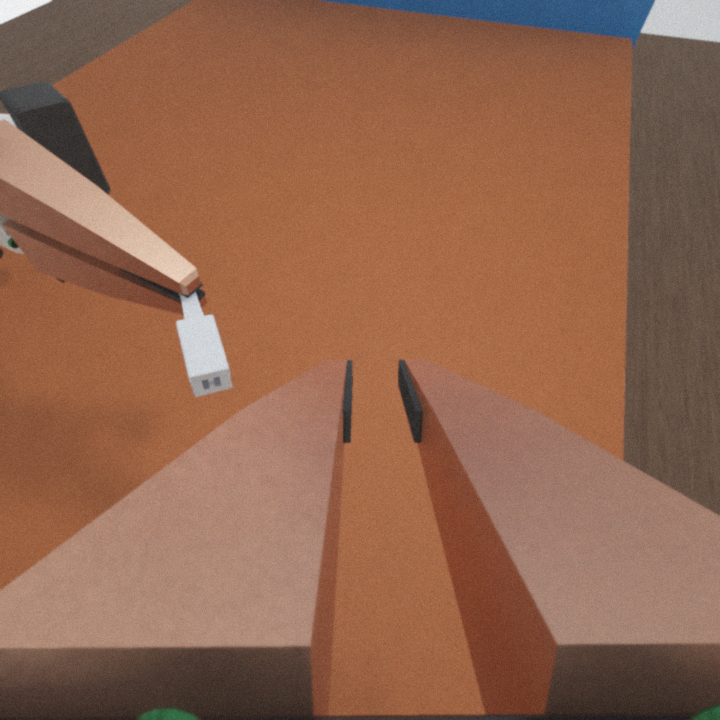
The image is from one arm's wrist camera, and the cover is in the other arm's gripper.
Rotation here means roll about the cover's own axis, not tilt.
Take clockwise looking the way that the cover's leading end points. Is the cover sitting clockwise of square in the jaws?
No
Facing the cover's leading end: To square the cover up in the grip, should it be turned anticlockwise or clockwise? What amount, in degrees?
Anticlockwise, 5 degrees
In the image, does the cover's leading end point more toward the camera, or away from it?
Toward
